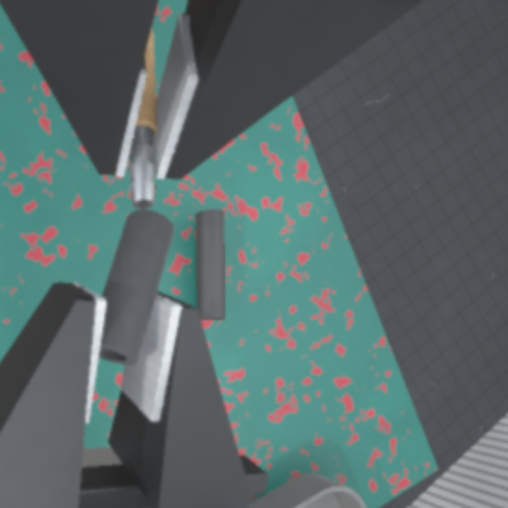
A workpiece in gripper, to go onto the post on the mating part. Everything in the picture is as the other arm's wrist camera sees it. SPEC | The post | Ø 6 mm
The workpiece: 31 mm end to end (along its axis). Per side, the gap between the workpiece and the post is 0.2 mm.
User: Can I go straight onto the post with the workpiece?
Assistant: Not yet. Swing the workpiece's back end 16° right and 11° farther from the camera, pivoting on its leading end. Move the workpiece 1.4 mm left and 0.6 mm closer to the camera. Then push it straight on.
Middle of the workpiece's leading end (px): (150, 224)
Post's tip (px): (143, 204)
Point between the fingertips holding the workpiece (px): (123, 292)
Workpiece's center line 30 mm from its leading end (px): (113, 349)
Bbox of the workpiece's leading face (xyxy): [126, 208, 174, 238]
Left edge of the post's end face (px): (132, 205)
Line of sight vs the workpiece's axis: 57°
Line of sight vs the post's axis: 64°
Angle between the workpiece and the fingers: 33°
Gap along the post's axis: 4.6 mm
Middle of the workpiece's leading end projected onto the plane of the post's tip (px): (149, 205)
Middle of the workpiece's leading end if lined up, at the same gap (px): (144, 223)
